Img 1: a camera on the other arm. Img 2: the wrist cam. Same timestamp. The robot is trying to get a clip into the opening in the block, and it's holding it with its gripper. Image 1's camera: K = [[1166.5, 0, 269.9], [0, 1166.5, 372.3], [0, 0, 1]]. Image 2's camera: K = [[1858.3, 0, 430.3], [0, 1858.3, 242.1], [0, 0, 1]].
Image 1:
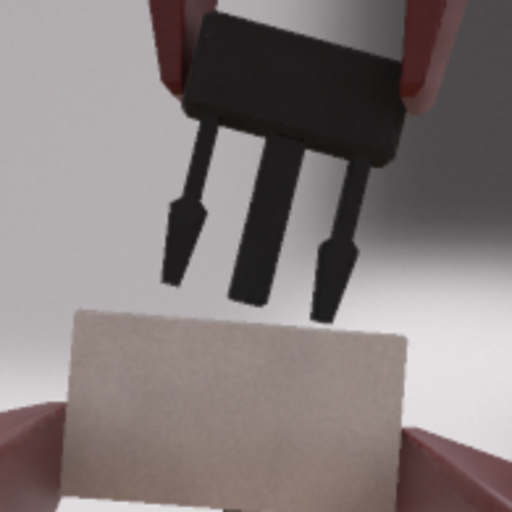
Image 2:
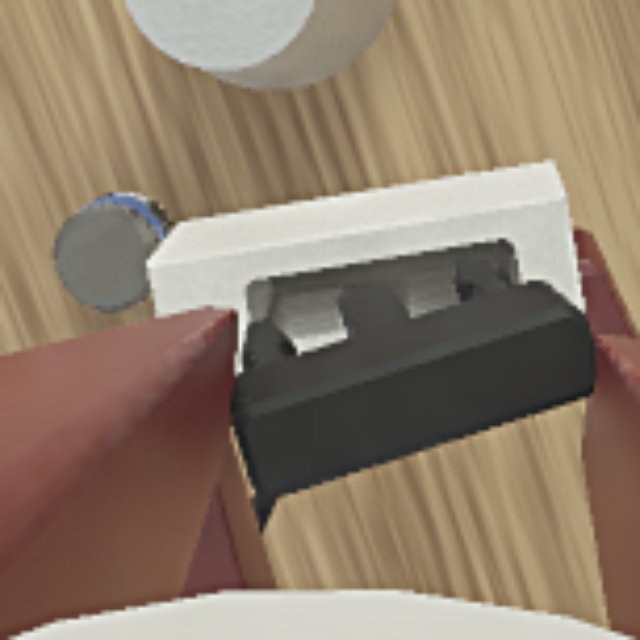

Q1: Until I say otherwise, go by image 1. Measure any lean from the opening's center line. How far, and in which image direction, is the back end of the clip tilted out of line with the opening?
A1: 9° to the right

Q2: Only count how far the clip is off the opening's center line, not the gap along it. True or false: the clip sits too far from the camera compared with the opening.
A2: False

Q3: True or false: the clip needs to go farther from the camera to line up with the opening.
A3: True

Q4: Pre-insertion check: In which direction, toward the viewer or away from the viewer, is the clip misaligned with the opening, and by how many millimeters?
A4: Toward the viewer, 1.6 mm

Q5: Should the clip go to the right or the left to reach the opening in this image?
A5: The right

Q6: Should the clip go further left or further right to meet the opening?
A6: right
